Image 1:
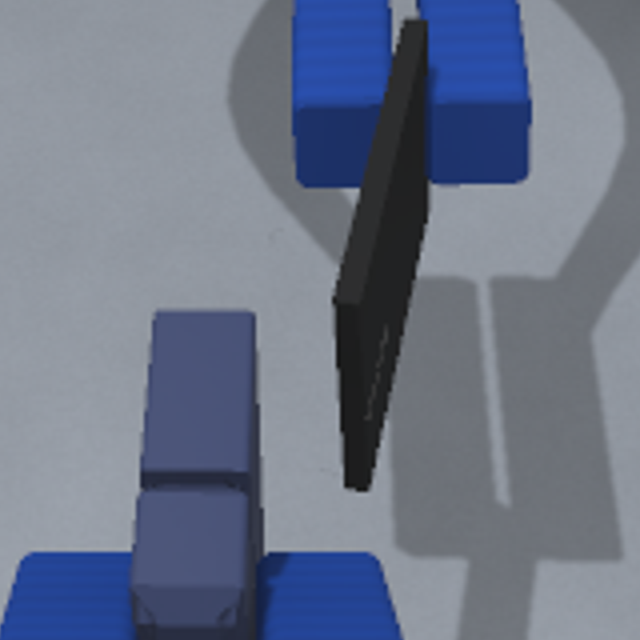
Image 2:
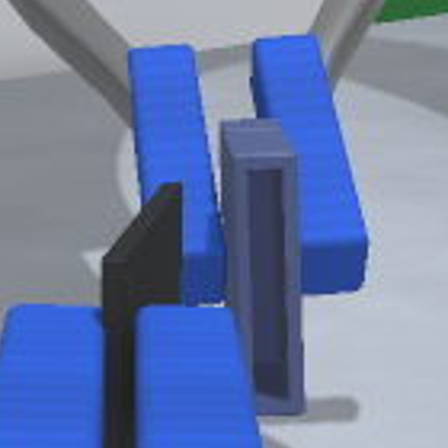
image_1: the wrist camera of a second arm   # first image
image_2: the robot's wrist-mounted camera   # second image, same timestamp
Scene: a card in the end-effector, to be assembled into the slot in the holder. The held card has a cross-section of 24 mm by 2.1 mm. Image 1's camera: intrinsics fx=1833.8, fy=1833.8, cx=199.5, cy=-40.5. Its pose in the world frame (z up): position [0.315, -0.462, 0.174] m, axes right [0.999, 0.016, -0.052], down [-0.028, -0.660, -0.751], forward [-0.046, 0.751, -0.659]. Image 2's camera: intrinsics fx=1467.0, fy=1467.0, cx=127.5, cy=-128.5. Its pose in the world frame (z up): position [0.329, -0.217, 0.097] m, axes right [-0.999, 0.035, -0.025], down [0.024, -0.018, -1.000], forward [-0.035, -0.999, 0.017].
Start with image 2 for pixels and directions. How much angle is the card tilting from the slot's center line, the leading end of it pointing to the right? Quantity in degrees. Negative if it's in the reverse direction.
11

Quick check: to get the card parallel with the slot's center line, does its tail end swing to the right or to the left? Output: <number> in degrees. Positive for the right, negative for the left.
11

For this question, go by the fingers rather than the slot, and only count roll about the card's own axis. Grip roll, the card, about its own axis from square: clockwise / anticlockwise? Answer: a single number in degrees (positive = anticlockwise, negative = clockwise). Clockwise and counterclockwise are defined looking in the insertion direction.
0

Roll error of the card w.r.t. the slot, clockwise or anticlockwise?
Clockwise
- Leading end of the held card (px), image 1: (351, 402)
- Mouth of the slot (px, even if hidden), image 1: (212, 427)
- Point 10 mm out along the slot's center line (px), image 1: (218, 324)
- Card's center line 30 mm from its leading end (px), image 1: (414, 131)
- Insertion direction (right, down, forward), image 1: [-0.05, 0.65, -0.76]
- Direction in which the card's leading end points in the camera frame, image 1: [-0.25, 0.63, -0.73]
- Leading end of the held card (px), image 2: (172, 291)
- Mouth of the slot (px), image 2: (268, 285)
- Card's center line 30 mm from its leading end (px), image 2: (115, 388)
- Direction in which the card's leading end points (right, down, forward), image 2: [0.20, -0.01, 0.98]
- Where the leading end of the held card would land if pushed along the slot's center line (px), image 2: (171, 285)
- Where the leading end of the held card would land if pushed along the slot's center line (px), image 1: (351, 427)

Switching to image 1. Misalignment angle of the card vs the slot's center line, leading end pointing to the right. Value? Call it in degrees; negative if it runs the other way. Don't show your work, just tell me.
-11

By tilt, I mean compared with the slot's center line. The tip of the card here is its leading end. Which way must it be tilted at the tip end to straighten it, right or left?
right
